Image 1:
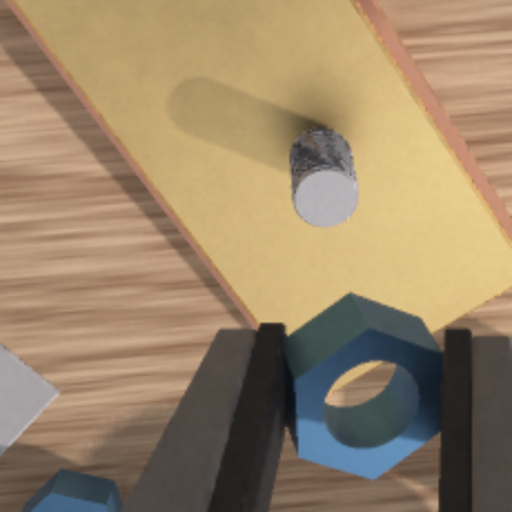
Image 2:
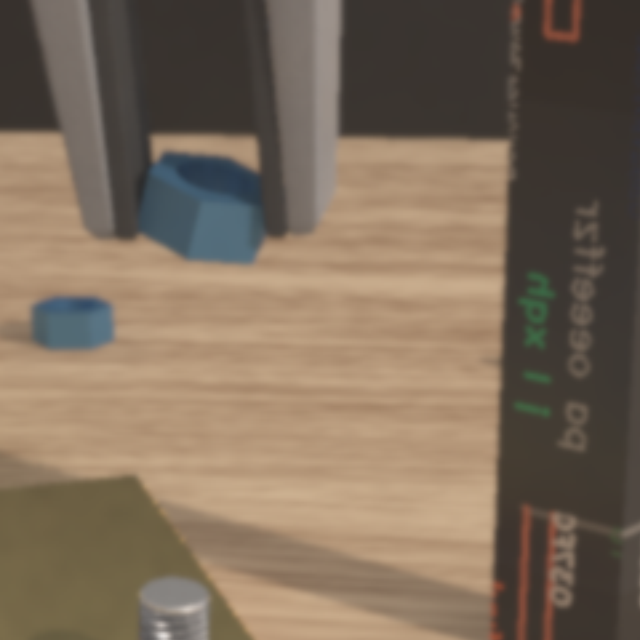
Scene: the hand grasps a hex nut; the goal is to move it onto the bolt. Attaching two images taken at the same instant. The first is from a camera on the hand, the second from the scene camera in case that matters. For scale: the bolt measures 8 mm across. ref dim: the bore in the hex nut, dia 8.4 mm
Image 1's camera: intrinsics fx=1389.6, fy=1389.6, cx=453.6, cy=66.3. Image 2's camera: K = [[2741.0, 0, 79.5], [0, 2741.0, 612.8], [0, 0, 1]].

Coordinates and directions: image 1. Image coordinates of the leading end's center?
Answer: (351, 364)

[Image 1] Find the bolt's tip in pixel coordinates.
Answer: (325, 198)

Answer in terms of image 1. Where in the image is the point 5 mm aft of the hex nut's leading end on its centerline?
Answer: (366, 394)

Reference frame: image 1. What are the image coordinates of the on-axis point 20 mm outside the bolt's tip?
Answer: (335, 279)

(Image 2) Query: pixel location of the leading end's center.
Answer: (200, 237)

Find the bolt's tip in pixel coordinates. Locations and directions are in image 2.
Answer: (174, 592)

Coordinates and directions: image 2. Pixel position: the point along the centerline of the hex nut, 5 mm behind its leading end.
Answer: (211, 194)

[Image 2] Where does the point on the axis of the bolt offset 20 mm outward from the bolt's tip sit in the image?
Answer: (183, 430)

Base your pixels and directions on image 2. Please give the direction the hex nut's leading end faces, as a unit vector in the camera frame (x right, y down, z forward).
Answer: [-0.21, 0.84, 0.50]

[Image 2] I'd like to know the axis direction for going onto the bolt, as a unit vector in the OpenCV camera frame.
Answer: [-0.03, 0.88, 0.48]

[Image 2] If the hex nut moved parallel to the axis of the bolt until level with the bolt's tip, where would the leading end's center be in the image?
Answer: (182, 581)

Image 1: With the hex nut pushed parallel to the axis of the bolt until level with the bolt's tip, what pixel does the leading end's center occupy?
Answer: (327, 176)

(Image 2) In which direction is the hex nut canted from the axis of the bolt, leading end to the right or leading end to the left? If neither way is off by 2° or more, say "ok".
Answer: left

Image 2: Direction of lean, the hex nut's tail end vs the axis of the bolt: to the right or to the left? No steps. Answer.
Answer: right

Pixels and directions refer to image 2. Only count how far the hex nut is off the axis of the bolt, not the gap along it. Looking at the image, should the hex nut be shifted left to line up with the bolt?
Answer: Yes

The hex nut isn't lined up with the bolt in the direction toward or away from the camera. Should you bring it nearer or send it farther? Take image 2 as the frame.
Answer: Nearer

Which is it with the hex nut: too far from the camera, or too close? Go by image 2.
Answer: Too far from the camera, 2.7 mm.

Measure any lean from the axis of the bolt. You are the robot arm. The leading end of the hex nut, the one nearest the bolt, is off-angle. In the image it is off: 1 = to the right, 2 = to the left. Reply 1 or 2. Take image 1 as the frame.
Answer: 2

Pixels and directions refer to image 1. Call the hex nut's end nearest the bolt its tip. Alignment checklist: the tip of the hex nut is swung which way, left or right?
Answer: left
